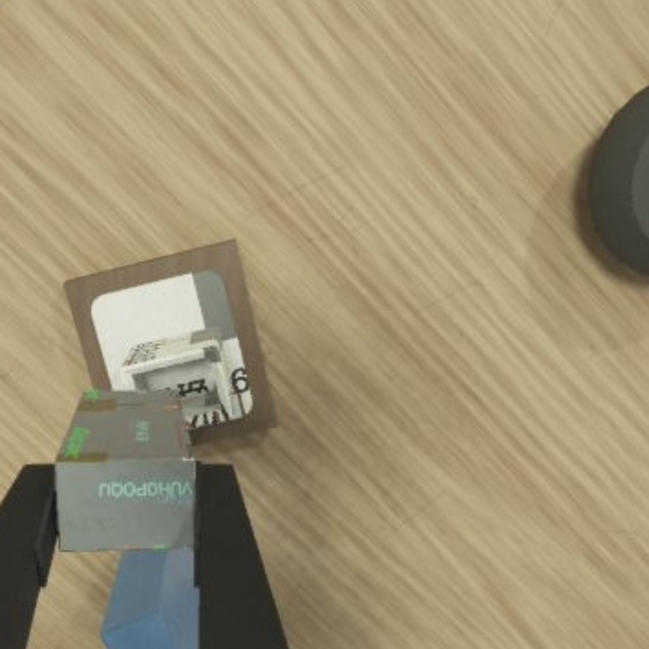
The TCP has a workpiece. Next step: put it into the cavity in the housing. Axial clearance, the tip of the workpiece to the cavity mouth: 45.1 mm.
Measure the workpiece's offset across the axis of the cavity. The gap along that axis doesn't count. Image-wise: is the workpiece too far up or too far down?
Too far up
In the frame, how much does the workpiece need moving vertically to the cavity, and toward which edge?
3.6 mm, toward the bottom edge
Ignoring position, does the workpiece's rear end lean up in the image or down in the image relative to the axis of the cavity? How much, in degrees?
4 deg up
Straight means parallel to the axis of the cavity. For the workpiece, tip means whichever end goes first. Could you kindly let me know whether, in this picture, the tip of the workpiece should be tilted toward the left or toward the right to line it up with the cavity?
The tip should be tilted toward the right.
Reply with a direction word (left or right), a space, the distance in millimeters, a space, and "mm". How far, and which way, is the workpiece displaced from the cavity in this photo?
left 8.8 mm
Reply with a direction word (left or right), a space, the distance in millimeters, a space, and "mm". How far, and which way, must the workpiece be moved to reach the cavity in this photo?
right 8.8 mm
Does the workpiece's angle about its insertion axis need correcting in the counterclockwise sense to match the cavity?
Yes.
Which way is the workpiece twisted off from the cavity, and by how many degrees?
Clockwise, 14°
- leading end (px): (131, 421)
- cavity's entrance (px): (176, 393)
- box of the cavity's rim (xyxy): [130, 357, 222, 428]
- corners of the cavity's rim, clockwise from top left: (130, 376), (209, 357), (222, 411), (145, 428)
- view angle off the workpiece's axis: 11 deg
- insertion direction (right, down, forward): [0.01, -0.32, 0.95]
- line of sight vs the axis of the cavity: 14 deg
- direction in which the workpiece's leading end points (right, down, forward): [-0.08, -0.24, 0.97]
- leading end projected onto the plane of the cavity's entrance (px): (147, 381)
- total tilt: 7 deg
